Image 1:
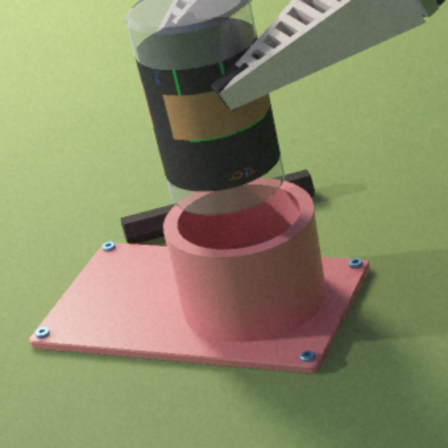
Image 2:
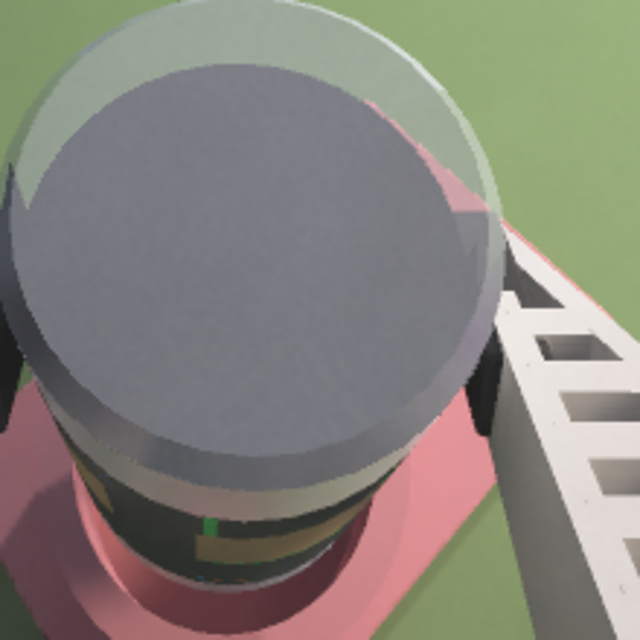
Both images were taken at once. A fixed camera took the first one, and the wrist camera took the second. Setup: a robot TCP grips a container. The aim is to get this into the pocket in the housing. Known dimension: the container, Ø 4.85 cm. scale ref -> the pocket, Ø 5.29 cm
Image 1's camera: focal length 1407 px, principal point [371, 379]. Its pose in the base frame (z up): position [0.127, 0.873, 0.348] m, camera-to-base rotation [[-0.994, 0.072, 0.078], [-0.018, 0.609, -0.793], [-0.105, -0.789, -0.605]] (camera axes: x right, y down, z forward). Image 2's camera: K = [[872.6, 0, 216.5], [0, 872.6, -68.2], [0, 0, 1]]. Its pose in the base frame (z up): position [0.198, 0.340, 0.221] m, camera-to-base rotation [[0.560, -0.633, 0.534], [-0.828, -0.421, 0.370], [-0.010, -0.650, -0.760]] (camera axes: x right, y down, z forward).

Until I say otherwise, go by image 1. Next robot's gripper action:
Move the container 0.0020 m to the right. Then guide it straight in.
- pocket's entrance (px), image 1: [238, 215]
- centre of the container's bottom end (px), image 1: [228, 187]
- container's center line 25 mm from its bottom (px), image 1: [216, 134]
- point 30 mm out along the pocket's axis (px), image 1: [226, 153]
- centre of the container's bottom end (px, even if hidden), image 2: [225, 408]
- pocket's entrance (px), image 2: [224, 440]
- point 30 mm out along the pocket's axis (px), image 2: [223, 398]
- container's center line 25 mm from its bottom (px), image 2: [230, 363]
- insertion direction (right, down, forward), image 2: [0.01, 0.65, 0.76]
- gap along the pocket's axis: 0.0143 m
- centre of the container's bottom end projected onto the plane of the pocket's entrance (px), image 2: [225, 427]
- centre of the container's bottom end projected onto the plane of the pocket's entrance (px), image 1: [234, 217]
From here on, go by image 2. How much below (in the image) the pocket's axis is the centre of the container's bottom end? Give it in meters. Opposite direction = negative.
-0.0020
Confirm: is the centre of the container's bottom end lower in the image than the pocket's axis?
no
